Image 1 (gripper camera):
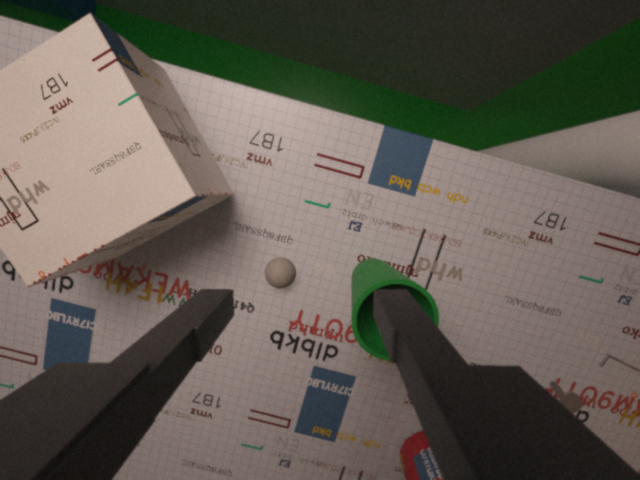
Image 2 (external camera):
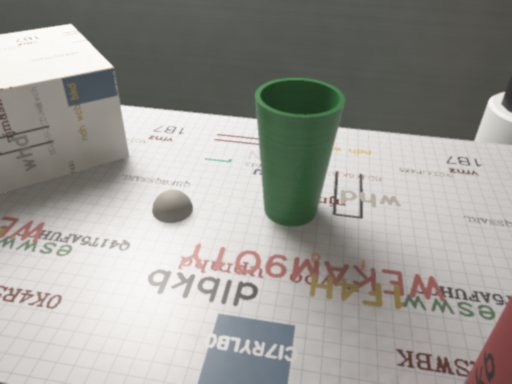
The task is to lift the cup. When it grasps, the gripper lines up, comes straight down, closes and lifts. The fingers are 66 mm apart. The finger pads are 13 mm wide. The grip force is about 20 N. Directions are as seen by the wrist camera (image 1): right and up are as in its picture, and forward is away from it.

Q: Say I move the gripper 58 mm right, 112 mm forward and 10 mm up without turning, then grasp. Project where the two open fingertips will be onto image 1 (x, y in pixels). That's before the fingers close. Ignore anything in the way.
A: [340, 263] and [417, 263]

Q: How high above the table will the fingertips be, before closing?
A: 55 mm

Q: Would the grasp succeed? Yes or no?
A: No

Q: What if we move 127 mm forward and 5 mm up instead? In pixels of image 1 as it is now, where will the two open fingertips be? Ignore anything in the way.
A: [275, 267] and [347, 267]

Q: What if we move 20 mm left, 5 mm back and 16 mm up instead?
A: [188, 270] and [332, 270]

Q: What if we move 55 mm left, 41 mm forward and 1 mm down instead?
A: [163, 290] and [270, 290]

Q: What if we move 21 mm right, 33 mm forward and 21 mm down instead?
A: [287, 326] and [399, 326]

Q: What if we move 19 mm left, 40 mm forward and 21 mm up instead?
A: [222, 253] and [329, 253]

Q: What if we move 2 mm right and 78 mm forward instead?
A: [267, 279] and [356, 280]

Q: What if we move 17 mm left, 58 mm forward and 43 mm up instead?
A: [235, 219] and [332, 219]

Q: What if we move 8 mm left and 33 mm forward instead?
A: [237, 290] and [349, 290]
